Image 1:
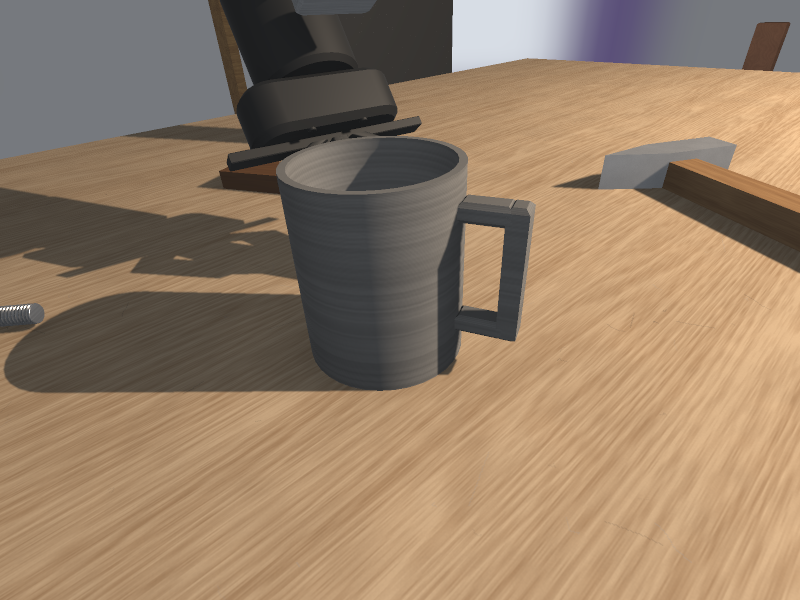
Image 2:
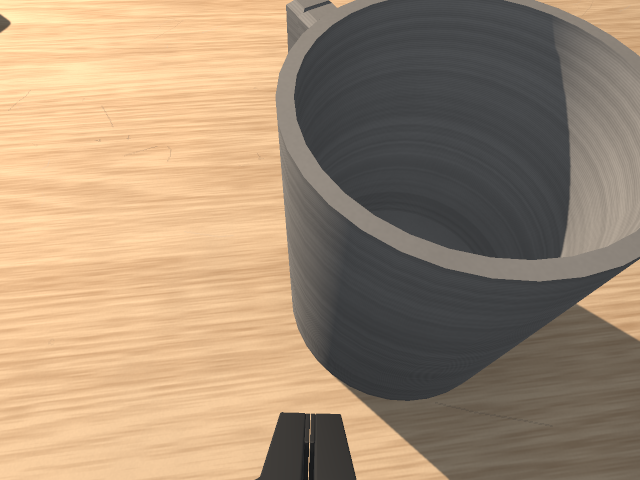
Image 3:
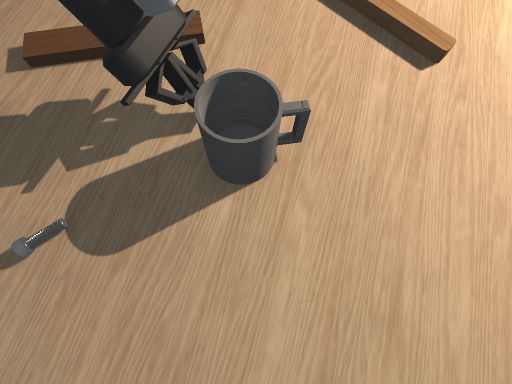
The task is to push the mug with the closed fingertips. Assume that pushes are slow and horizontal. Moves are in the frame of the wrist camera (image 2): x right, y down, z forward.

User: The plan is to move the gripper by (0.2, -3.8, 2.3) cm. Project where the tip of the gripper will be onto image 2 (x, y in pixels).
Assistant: (316, 302)

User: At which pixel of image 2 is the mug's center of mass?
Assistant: (405, 224)

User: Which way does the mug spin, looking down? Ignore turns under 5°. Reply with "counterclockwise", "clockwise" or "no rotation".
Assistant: clockwise
